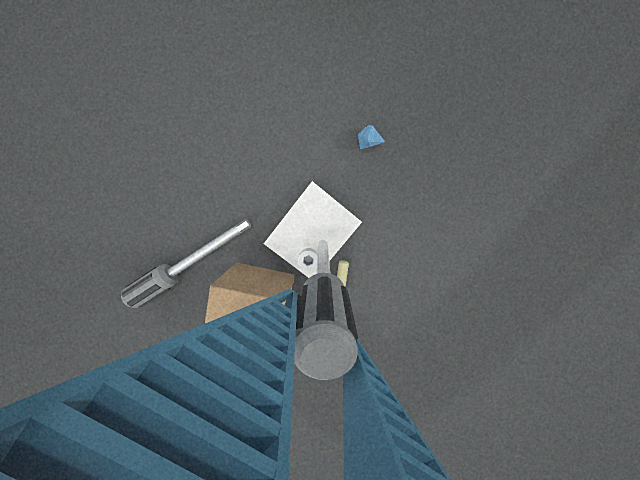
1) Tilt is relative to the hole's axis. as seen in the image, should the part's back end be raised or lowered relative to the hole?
it should be raised.
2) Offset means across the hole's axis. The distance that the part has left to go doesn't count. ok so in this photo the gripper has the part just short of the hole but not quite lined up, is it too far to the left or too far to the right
too far to the right
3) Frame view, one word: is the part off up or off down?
up
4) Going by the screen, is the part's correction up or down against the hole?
The correction is down on the screen.
